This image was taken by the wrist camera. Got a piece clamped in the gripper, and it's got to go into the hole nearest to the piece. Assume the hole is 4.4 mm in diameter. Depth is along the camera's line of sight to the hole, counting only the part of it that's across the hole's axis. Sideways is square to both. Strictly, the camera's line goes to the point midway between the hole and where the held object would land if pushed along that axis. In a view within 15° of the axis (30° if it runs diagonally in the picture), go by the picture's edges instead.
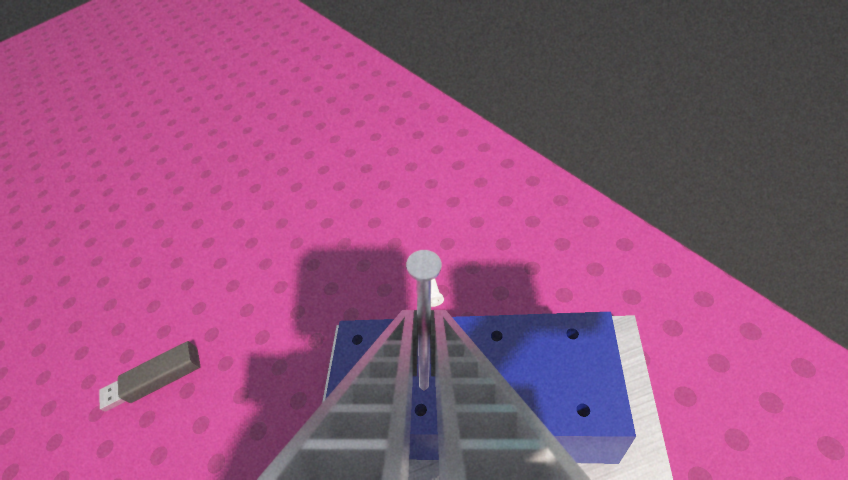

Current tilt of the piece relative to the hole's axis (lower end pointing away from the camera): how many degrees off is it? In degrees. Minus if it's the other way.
5

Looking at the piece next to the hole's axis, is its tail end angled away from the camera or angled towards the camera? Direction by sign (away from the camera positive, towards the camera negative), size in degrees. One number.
-5

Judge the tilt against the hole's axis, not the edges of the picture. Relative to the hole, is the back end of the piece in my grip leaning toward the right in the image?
Yes

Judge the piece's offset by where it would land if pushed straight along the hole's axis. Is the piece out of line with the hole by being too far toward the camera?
No

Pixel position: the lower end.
(424, 390)

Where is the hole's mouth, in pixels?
(420, 409)

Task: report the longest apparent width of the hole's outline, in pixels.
13

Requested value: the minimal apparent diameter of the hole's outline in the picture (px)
12

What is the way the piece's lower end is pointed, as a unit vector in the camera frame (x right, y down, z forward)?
[0.00, 0.60, 0.80]

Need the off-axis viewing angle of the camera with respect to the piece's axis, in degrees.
19

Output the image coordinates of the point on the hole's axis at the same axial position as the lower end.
(414, 399)

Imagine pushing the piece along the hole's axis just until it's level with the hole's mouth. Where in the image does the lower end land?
(429, 400)
